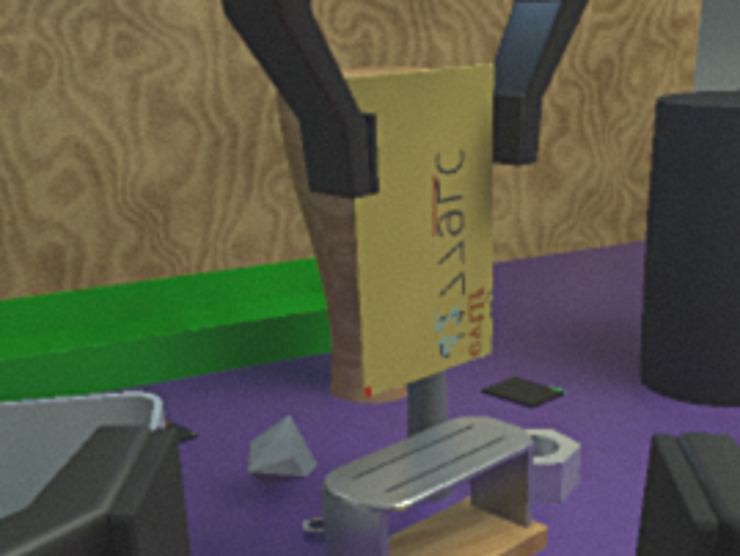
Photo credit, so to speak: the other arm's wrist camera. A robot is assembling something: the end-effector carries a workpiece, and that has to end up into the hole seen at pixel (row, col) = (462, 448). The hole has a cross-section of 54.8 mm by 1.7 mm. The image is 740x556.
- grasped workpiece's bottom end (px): x=431, y=374

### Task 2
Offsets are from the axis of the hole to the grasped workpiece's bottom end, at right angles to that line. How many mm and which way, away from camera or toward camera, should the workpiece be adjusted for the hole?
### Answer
3.9 mm toward the camera.

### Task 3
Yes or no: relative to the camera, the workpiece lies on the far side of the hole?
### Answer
Yes
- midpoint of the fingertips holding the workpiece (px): x=430, y=176
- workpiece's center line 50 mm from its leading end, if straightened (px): x=427, y=207

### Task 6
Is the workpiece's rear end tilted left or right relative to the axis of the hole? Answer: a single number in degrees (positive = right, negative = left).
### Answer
0
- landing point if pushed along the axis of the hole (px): x=432, y=457
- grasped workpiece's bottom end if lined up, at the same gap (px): x=447, y=378
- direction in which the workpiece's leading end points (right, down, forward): [0.03, 0.90, 0.44]
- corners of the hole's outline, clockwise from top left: x=385, y=490, x=502, y=436, x=506, y=437, x=389, y=492
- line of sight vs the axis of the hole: 65°
